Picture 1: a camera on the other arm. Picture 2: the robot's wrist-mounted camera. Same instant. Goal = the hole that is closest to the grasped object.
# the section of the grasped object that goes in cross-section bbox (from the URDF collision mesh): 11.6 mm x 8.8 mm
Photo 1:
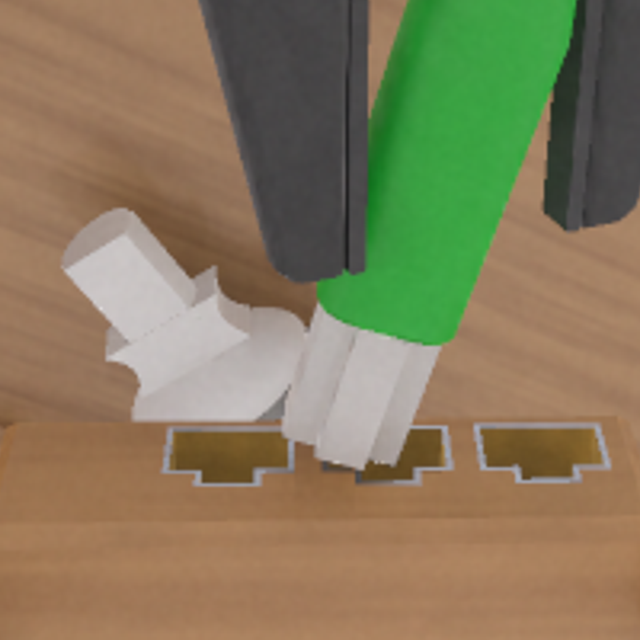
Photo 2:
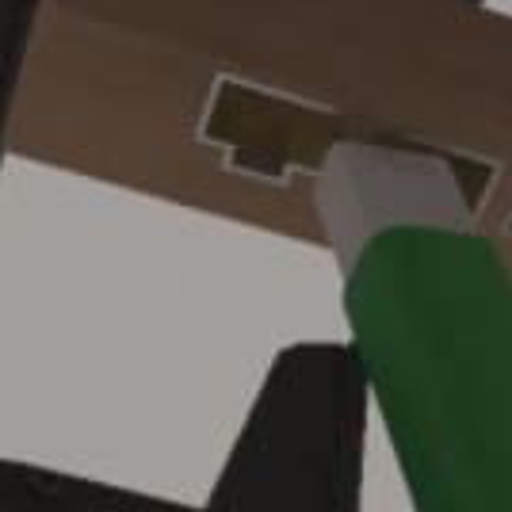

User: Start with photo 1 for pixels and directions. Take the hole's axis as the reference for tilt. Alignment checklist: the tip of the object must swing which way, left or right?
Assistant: right

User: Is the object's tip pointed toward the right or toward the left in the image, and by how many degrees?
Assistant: Toward the left, 17°

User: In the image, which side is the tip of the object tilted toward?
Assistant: Left

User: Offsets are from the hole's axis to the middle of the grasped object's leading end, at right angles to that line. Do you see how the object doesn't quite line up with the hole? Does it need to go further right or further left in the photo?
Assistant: It needs to go further right.

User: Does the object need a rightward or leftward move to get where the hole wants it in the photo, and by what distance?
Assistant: Rightward, 5 mm

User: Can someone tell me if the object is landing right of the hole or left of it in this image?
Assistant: It's landing left of it.

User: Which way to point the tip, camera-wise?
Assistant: Away from the camera.

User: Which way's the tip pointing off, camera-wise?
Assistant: Toward the camera.
